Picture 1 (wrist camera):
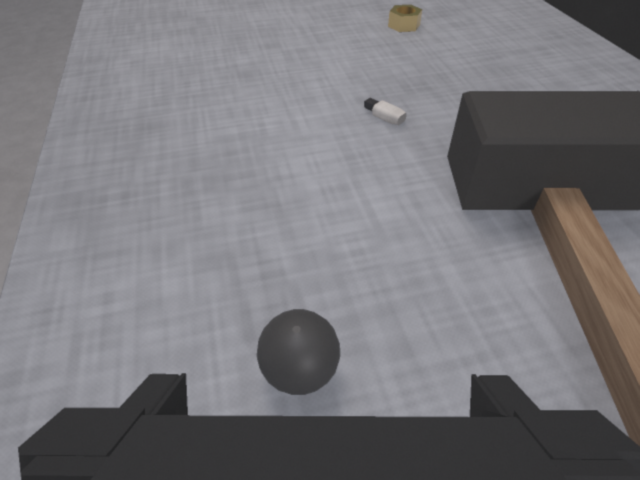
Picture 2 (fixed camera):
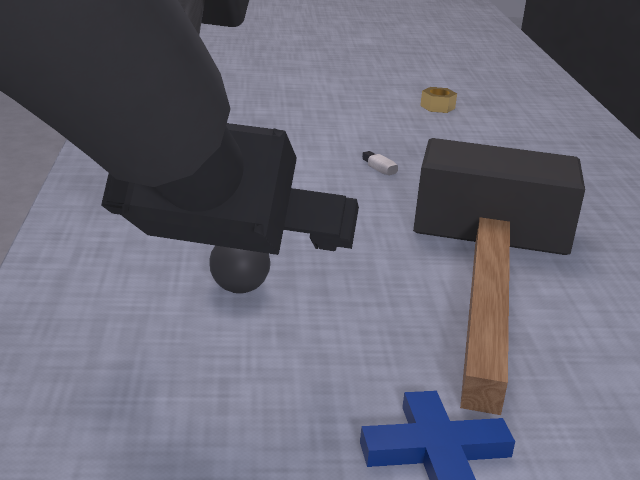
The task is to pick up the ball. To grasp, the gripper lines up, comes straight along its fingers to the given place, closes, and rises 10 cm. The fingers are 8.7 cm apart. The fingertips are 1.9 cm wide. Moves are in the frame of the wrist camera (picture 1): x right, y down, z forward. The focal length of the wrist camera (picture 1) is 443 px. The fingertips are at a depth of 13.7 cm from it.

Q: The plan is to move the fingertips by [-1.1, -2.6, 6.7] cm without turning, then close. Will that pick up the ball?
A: No.
